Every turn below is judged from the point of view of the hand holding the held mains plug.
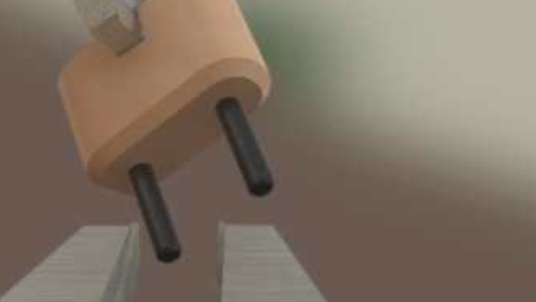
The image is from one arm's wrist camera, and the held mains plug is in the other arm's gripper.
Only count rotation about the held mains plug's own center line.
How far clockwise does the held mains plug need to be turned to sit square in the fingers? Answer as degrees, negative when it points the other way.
-2
